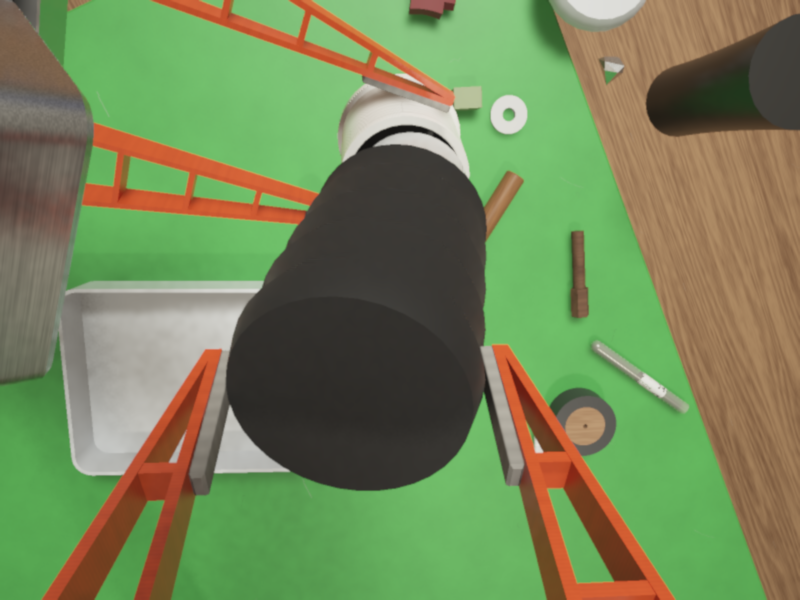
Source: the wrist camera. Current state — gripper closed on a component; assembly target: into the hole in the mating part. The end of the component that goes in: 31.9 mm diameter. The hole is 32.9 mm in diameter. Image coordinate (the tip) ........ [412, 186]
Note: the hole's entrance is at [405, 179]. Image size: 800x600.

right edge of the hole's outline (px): [460, 170]
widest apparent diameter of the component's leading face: 105 px
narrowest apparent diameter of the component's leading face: 99 px
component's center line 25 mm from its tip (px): [401, 221]
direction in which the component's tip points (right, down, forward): [0.12, -0.52, 0.85]
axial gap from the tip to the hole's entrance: 3.2 mm
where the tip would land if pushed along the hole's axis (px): [411, 181]

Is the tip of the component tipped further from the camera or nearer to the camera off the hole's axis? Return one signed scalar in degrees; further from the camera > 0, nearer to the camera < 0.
6

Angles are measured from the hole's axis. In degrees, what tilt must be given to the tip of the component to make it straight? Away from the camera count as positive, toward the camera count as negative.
-6°

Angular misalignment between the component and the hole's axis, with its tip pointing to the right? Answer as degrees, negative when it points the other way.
10

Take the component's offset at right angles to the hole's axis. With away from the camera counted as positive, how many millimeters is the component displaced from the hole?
0.9 mm

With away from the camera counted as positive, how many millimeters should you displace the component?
-0.9 mm
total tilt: 12°
